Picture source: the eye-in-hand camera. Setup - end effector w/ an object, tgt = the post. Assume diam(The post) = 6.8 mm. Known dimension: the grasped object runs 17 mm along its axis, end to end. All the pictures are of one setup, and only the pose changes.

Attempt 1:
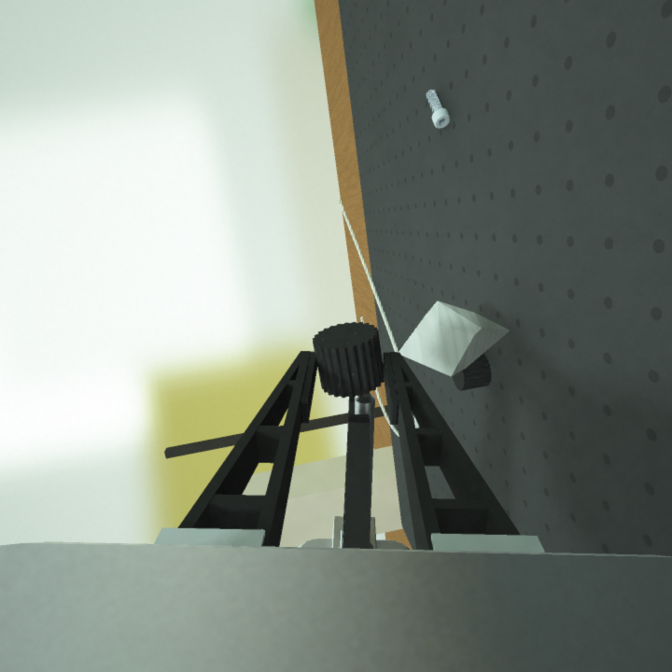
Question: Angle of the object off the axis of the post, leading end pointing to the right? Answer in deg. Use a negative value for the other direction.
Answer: 9
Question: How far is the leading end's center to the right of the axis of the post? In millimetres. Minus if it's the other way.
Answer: -4.1
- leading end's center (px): x=352, y=381
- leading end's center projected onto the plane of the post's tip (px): x=352, y=395
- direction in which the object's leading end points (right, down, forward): [0.16, 0.91, 0.38]

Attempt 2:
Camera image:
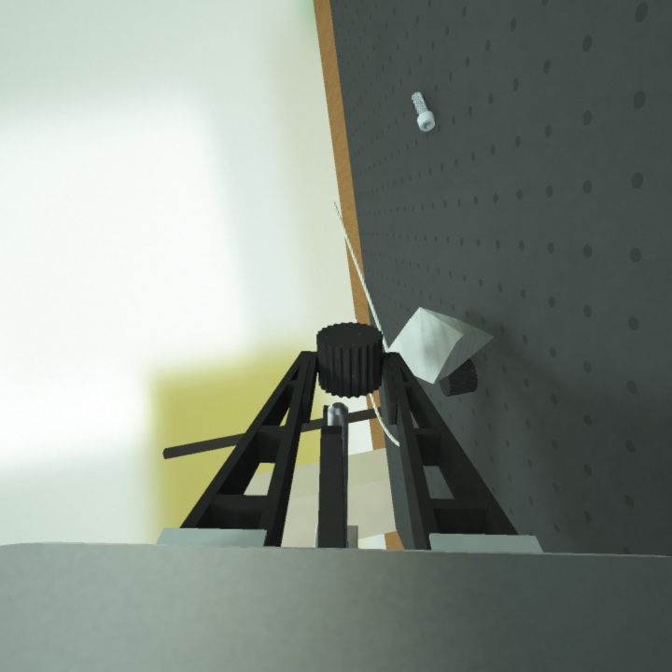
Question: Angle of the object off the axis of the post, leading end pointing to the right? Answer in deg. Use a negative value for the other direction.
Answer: 2
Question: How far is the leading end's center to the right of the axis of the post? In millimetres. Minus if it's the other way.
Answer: 3.8
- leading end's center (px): x=350, y=381
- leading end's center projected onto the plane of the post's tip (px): x=350, y=399
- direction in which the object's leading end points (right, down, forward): [0.02, 0.91, 0.41]

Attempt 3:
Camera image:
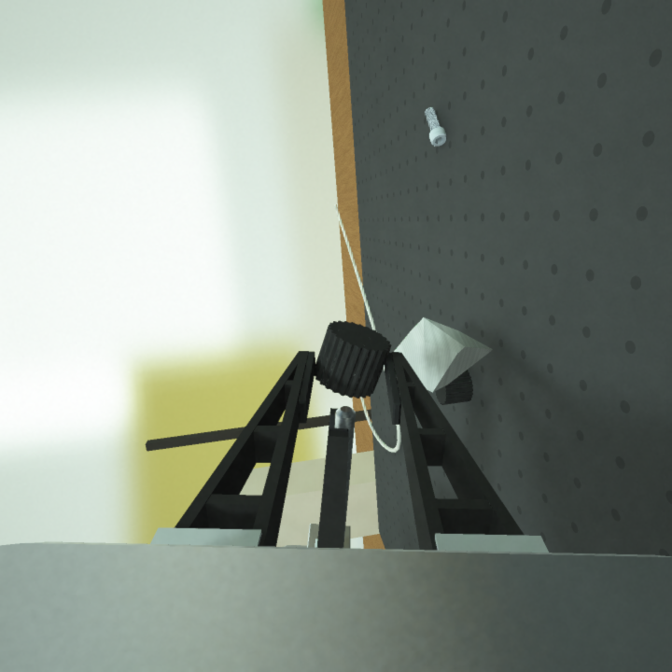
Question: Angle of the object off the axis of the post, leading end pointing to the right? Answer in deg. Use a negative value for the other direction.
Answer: -14
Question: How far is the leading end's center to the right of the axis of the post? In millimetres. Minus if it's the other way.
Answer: -1.5
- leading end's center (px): x=343, y=380
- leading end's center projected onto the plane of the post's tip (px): x=341, y=411
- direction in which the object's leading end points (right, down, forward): [-0.31, 0.89, 0.35]
